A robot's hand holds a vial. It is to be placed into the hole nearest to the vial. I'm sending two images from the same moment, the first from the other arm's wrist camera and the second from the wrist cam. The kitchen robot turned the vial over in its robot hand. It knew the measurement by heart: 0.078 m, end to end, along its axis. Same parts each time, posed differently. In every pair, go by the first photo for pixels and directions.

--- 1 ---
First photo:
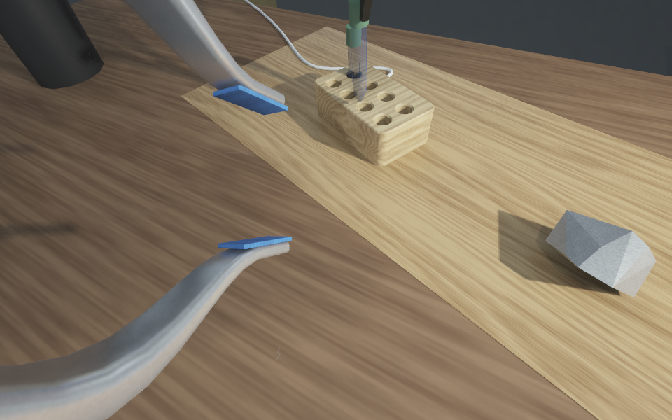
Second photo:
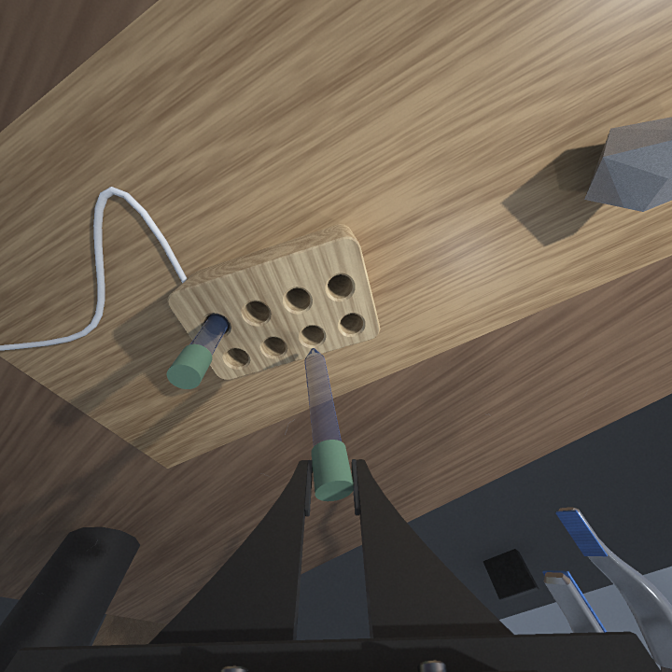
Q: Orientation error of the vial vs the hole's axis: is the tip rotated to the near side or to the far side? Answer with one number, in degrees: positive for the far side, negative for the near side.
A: +6.0
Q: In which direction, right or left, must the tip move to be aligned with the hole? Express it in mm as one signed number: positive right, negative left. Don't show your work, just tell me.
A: +4.4
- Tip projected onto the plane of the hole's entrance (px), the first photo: (359, 107)
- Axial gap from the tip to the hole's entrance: 6.5 mm

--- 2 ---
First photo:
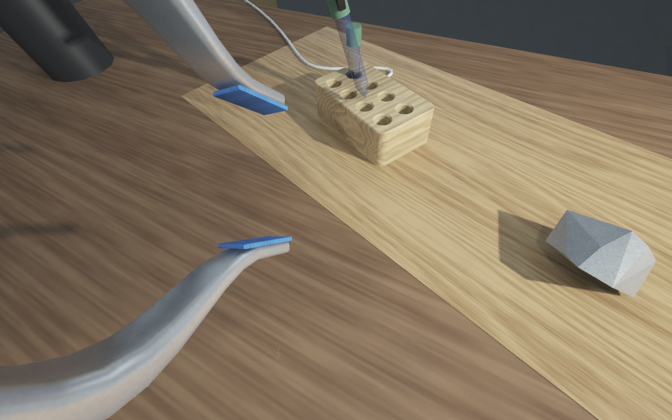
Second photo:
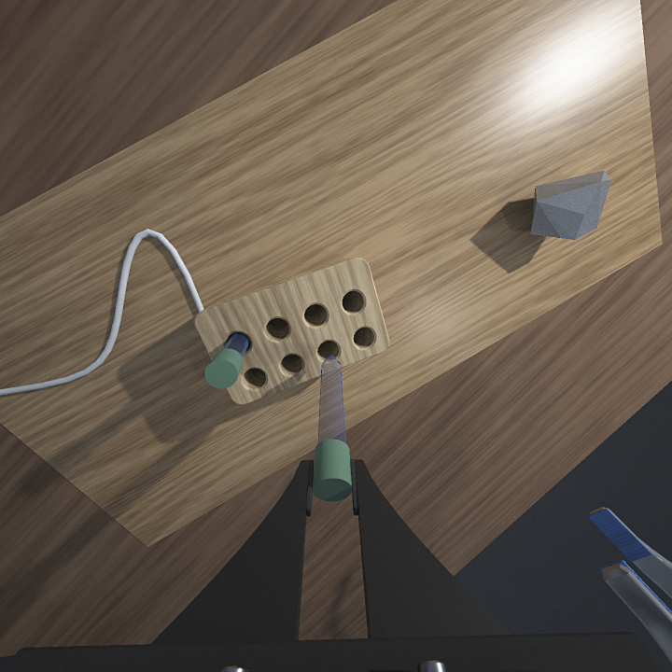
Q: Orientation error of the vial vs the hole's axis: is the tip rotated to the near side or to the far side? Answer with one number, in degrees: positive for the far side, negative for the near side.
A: -3.7
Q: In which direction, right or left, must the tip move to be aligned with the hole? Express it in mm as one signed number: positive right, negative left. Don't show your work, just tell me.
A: 0.0
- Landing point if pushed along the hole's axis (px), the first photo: (364, 106)
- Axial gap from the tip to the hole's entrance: 9.5 mm

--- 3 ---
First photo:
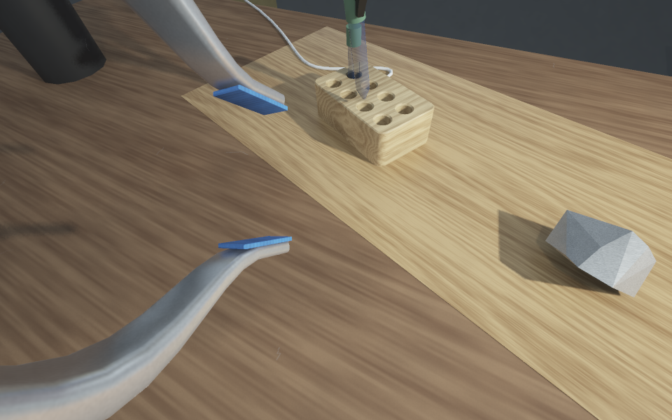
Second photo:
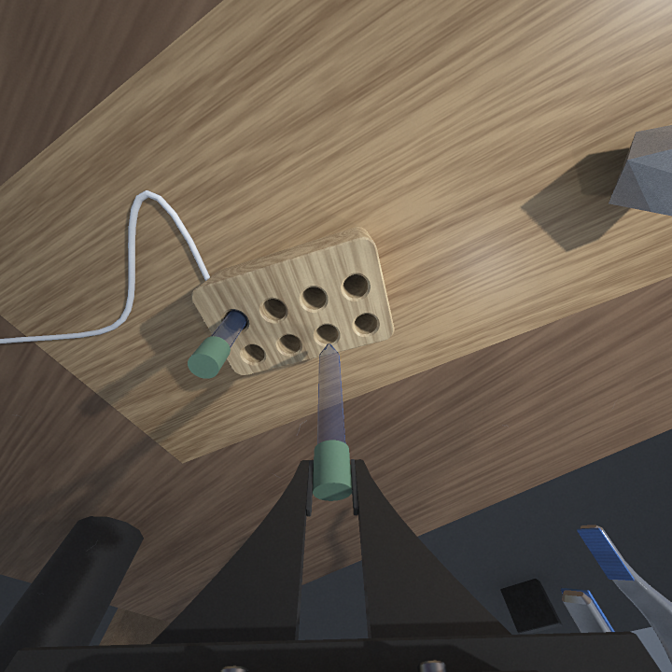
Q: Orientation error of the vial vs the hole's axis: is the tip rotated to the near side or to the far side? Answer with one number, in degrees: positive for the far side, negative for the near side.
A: +4.4
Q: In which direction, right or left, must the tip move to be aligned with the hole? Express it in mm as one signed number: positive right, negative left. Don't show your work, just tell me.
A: +0.8
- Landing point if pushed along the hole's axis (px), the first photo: (363, 107)
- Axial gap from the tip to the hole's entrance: 8.8 mm

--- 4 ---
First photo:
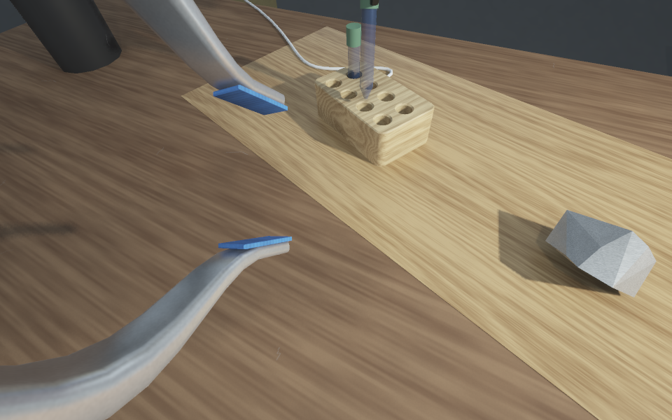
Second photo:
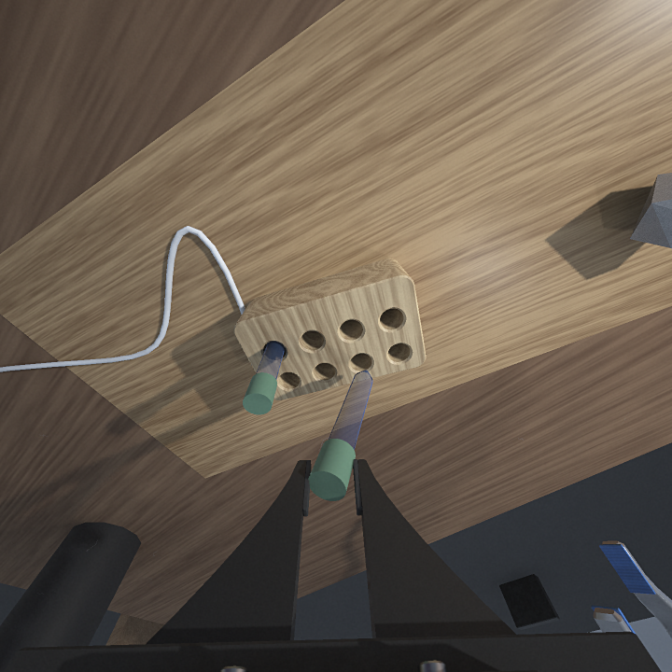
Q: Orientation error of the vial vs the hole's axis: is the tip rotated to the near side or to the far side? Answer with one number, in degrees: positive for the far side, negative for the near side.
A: -18.0
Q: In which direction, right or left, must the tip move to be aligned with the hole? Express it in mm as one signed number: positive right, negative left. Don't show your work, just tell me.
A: -0.7
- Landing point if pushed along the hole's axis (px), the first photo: (365, 107)
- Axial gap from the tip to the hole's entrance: 8.4 mm

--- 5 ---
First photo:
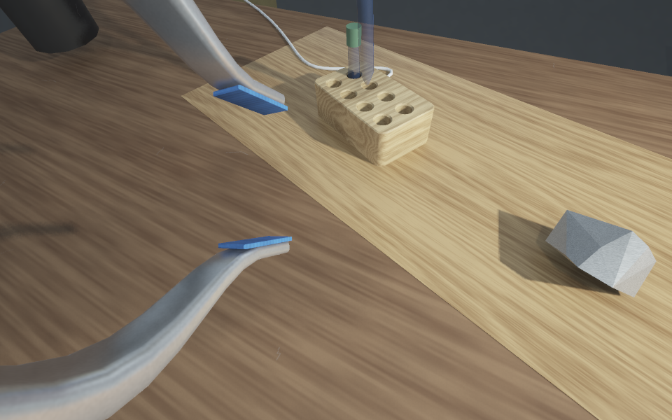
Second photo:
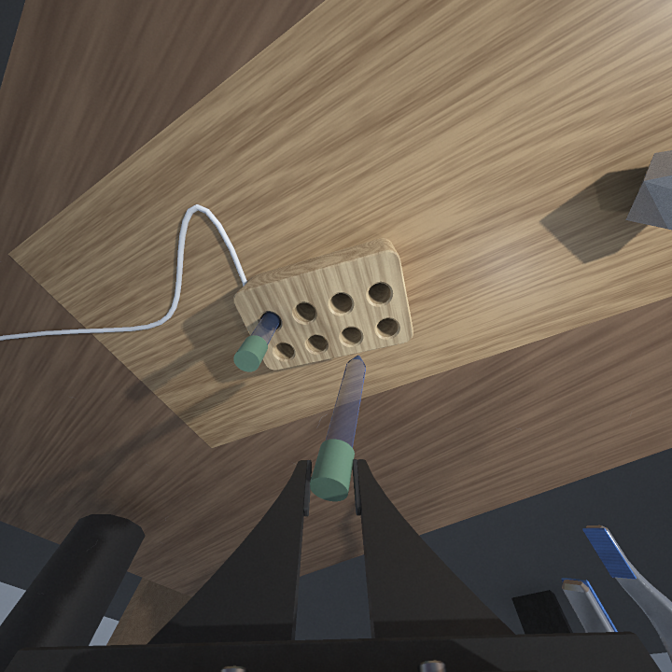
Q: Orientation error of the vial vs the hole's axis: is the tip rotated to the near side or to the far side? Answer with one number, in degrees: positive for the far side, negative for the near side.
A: -7.0
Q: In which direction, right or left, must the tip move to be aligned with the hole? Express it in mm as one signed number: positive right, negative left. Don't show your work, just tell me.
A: -1.4
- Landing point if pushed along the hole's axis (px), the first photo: (366, 109)
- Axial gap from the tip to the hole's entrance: 22.6 mm

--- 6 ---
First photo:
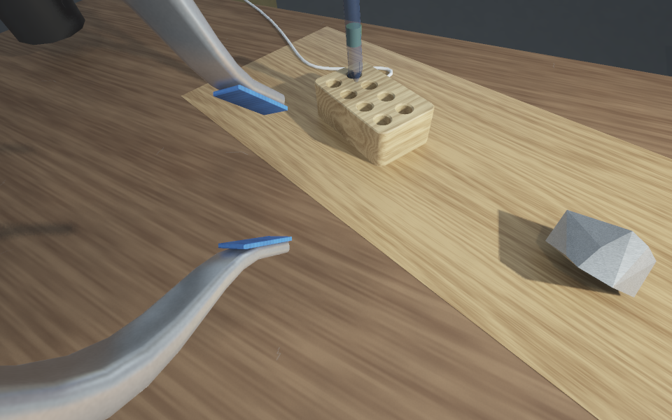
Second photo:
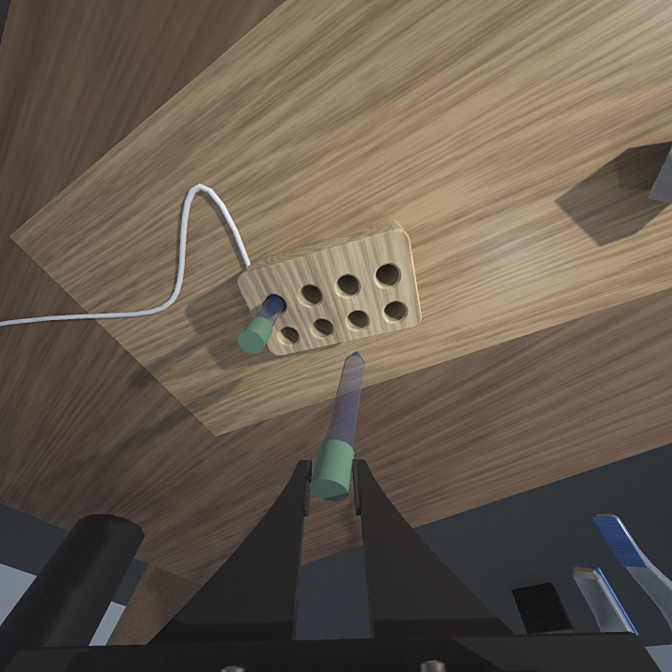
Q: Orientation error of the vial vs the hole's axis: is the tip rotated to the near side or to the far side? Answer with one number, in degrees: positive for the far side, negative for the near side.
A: -5.3
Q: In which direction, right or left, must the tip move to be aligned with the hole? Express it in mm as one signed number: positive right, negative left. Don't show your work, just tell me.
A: +7.2
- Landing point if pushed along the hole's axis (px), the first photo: (356, 108)
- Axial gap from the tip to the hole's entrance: 24.3 mm
